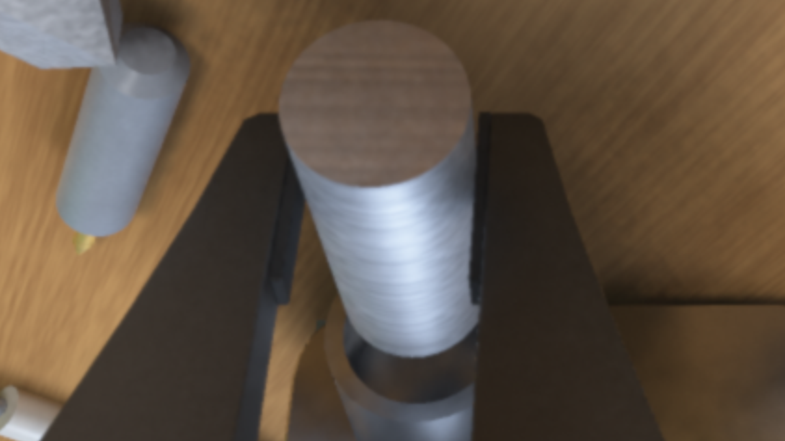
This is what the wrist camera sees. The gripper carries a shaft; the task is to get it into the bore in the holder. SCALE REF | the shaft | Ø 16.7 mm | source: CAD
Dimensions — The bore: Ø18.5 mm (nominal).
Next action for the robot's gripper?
Swing the shaft's tail end 6° to the far side, pivoting on its tip. Move the shaft 2.2 mm to the near side. Then guide it straight in.
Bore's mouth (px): (420, 330)
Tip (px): (415, 287)
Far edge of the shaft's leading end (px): (401, 223)
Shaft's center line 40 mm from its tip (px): (381, 128)
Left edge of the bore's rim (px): (344, 349)
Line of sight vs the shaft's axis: 22°
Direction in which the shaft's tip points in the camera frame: [-0.03, 0.45, 0.89]
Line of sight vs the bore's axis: 25°
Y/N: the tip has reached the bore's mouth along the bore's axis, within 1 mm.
No
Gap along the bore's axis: 7.1 mm
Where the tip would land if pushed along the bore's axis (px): (421, 313)
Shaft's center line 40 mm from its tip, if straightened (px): (373, 93)
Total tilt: 6°
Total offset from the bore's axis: 2.2 mm
